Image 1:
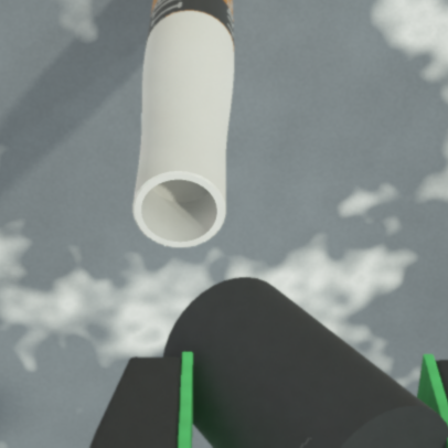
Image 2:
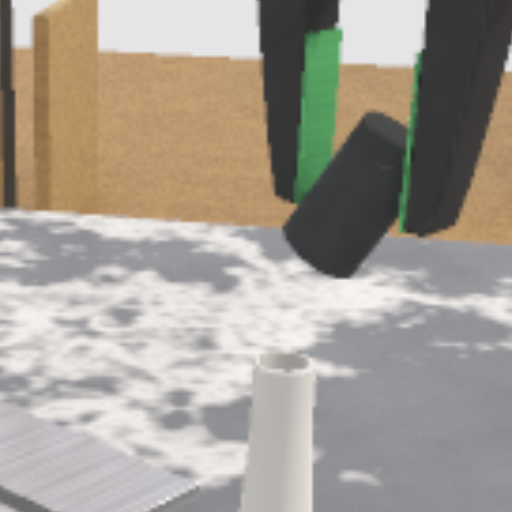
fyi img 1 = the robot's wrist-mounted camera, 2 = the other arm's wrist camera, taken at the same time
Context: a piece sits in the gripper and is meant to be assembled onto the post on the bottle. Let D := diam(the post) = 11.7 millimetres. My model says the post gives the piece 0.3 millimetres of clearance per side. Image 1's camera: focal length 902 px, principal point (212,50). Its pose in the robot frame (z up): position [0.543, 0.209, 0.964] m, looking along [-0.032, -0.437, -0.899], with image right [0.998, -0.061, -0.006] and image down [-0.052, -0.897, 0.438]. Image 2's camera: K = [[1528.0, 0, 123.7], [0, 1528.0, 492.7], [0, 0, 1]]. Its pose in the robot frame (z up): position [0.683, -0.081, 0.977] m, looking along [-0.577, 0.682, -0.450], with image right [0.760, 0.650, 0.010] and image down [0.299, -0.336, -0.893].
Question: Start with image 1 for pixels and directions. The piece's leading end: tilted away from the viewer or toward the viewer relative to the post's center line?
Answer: Away

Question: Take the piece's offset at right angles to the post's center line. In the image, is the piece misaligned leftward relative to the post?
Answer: No
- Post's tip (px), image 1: (179,211)
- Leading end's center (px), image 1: (227,345)
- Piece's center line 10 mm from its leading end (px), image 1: (281,397)
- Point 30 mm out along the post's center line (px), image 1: (166,398)
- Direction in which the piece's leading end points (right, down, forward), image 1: [-0.49, -0.20, 0.85]
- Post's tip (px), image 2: (285,362)
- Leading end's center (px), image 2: (318,250)
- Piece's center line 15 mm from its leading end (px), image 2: (367,185)
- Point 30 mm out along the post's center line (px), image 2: (294,205)
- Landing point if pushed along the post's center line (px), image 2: (309,370)
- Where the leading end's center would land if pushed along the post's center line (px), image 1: (225,211)

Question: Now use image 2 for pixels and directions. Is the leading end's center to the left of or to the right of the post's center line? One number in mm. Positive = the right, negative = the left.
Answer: 4.7

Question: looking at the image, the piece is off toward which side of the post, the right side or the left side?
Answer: the right side

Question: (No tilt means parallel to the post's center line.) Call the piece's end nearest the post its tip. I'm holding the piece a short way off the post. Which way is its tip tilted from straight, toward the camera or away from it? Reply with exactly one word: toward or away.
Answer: away

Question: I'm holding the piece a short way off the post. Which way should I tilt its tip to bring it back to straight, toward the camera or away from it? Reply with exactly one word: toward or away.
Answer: toward
